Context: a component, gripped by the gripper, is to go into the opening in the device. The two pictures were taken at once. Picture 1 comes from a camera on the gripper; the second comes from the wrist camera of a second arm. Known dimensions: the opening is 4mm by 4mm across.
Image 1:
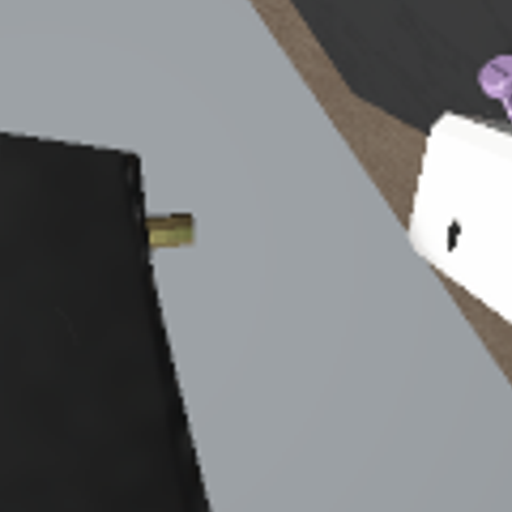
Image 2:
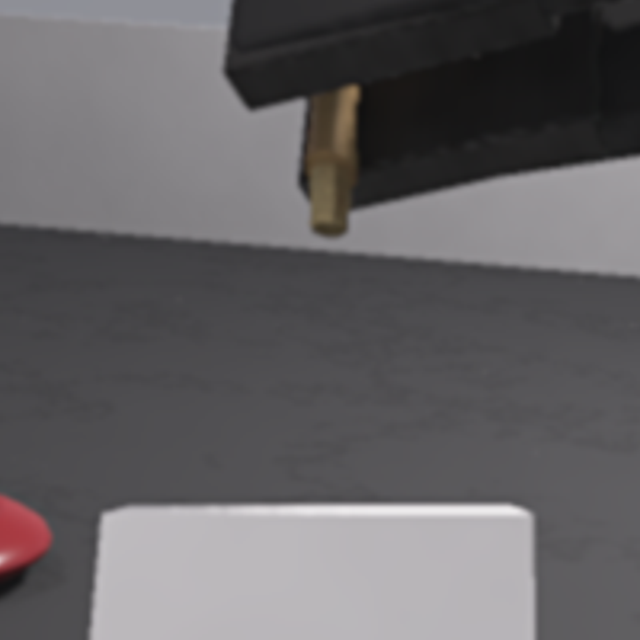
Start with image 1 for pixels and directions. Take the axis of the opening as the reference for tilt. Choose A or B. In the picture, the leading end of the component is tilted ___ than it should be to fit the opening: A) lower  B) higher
B

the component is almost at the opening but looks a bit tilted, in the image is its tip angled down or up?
its tip is angled up.

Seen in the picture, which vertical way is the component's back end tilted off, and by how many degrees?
Down, 14.6°

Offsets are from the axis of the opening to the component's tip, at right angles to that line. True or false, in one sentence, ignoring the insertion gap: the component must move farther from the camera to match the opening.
False, it must not move farther from the camera.

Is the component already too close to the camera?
No

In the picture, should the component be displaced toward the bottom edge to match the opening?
No

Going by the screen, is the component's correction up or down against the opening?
The correction is up on the screen.
